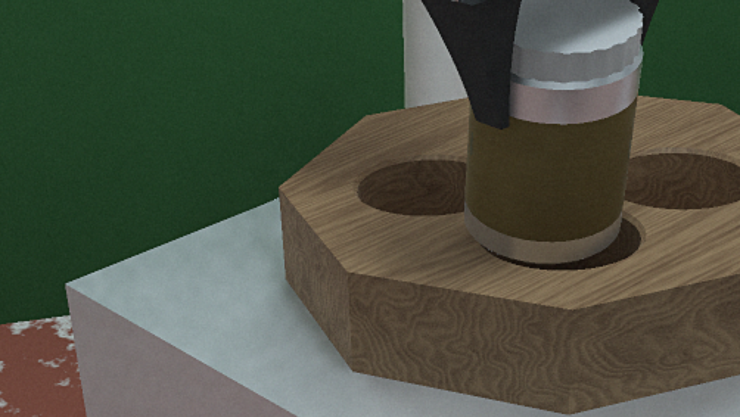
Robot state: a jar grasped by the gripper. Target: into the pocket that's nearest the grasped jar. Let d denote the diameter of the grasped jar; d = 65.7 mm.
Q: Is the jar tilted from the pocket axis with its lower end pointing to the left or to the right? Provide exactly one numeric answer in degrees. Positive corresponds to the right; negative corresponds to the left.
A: -3

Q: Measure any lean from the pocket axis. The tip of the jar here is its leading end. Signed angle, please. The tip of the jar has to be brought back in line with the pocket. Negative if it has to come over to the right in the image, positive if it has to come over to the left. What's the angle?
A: -3°

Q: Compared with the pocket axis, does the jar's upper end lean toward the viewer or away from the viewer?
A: Toward

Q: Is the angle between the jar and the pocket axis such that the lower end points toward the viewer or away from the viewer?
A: Away
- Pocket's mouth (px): (560, 233)
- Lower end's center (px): (541, 222)
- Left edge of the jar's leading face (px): (468, 218)
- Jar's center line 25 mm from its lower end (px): (546, 171)
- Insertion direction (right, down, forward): [0.06, 0.85, 0.52]
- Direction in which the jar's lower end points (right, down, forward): [0.03, 0.76, 0.65]
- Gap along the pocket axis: 5.1 mm
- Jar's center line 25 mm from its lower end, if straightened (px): (542, 167)
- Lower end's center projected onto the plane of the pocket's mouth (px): (541, 233)
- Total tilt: 9°
